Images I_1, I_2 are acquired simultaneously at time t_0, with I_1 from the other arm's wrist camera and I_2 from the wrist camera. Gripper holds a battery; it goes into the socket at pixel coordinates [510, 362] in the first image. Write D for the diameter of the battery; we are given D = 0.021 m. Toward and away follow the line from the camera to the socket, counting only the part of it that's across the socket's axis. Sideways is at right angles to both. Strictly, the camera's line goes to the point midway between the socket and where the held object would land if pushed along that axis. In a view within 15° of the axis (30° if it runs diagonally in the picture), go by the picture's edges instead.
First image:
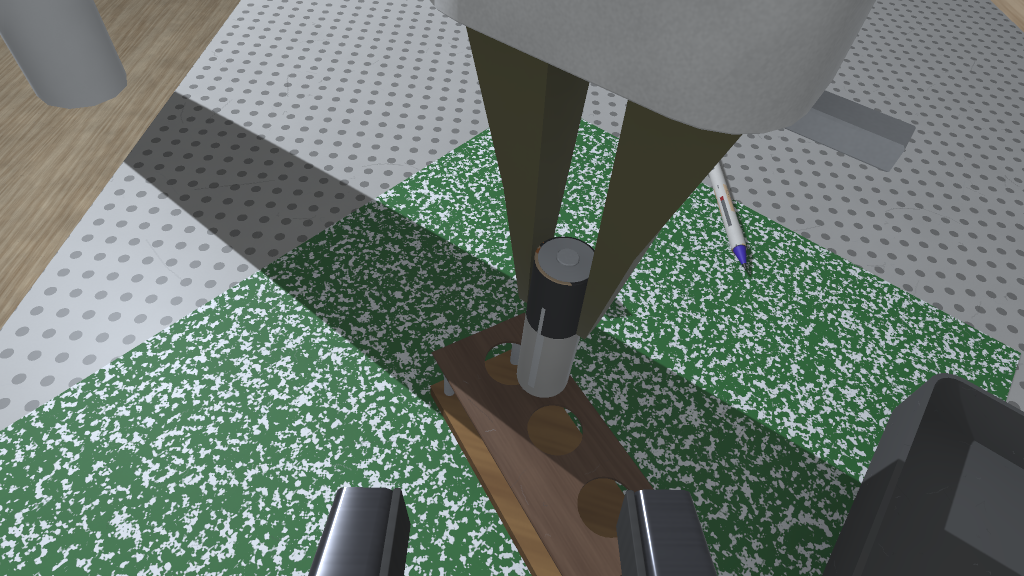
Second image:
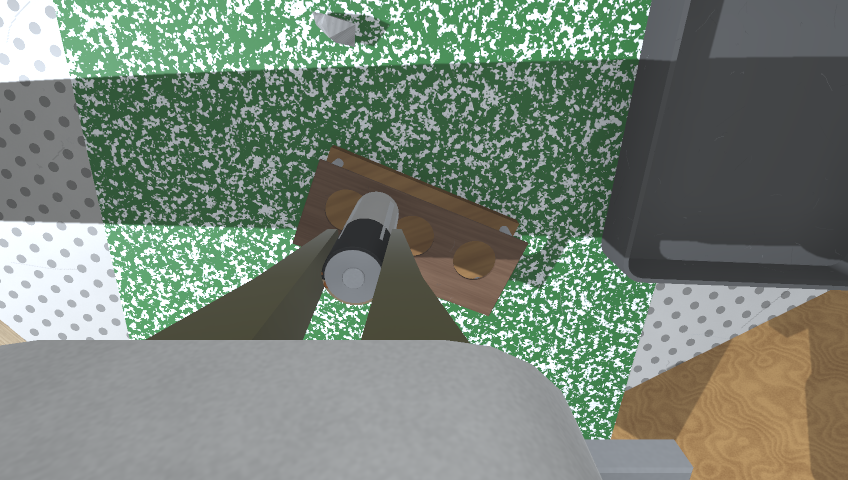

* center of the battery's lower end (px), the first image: (542, 375)
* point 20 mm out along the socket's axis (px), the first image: (514, 335)
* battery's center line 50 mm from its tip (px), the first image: (559, 298)
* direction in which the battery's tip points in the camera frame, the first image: [-0.08, 0.64, 0.77]
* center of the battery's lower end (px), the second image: (376, 212)
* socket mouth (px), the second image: (347, 211)
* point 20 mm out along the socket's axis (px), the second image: (339, 224)
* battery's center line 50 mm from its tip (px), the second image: (362, 253)
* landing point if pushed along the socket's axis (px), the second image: (377, 209)
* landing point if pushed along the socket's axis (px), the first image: (541, 381)
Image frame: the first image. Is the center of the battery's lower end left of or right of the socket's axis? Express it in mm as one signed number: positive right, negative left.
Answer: 13.8
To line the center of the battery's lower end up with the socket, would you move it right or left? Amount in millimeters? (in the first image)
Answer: left, 13.8 mm
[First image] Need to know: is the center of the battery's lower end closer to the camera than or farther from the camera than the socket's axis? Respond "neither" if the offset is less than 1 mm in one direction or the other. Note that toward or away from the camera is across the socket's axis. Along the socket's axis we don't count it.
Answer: closer
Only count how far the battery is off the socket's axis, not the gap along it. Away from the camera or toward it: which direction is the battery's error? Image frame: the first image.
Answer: Toward the camera.
